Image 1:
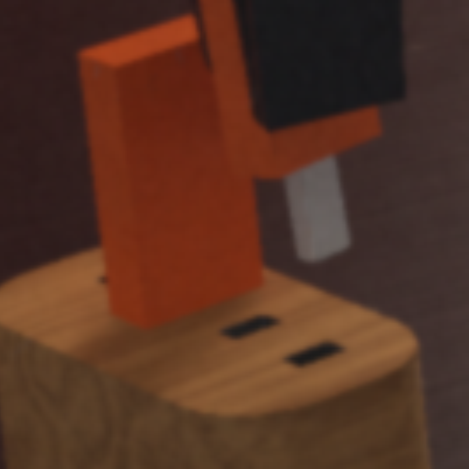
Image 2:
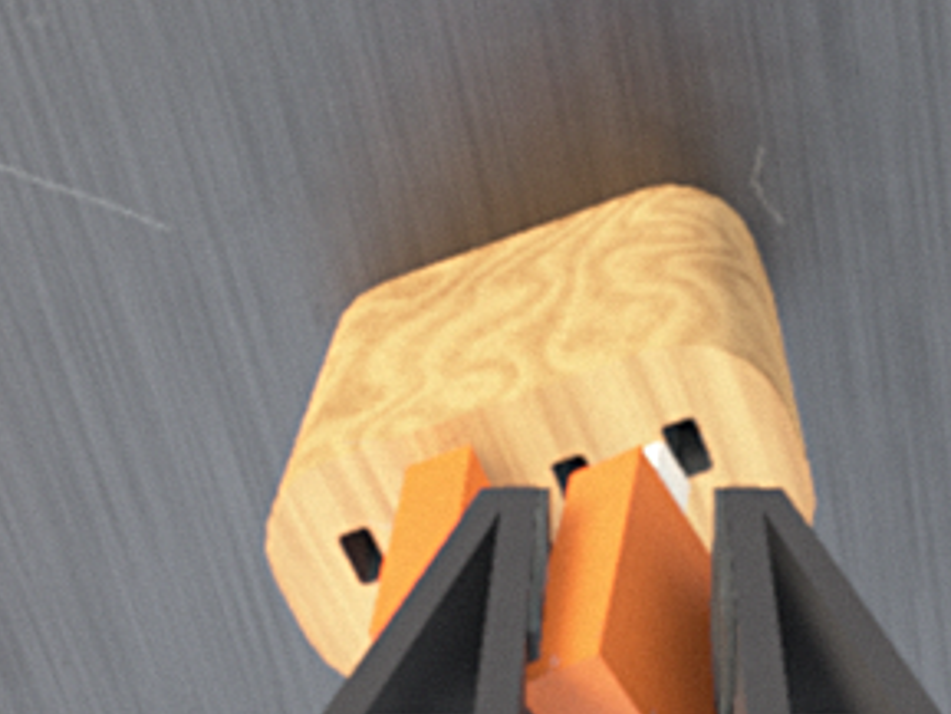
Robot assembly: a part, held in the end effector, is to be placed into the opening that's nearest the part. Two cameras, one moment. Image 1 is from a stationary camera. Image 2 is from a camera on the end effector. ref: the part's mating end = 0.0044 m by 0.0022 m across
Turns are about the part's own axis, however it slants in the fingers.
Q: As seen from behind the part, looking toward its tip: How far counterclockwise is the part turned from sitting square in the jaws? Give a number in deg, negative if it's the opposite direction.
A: 30
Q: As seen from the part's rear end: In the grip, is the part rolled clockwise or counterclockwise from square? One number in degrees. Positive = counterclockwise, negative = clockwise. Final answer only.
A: 30
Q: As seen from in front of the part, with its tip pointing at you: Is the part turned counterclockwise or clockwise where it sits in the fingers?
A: Clockwise
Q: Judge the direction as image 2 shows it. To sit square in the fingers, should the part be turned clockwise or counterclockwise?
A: Clockwise
